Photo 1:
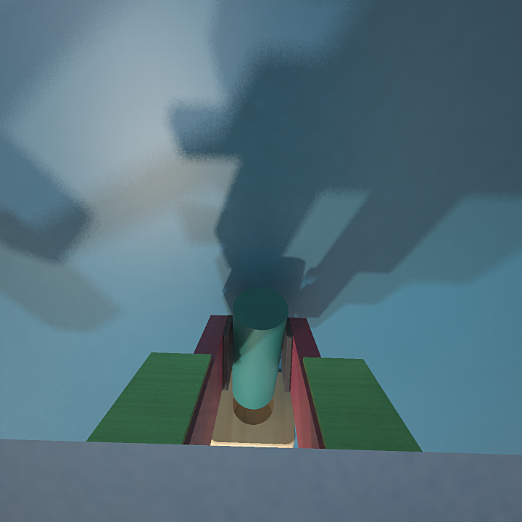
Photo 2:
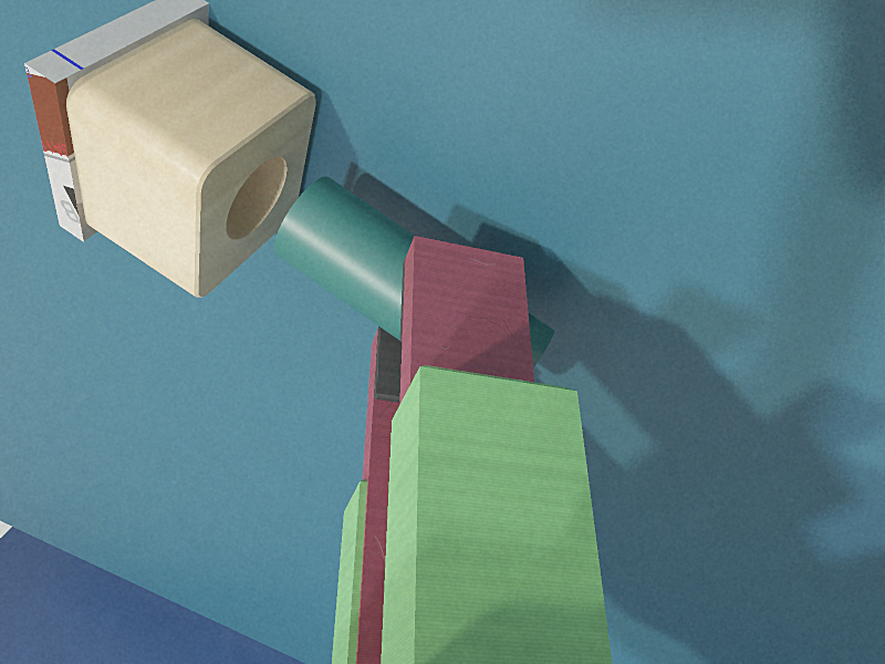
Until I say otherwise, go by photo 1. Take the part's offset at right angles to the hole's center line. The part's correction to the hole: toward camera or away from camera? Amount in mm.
Toward camera, 2.4 mm.
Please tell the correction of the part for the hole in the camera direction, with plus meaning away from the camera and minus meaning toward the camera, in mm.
-2.4 mm
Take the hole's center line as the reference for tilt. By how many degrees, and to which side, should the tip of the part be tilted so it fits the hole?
1.7° to the right
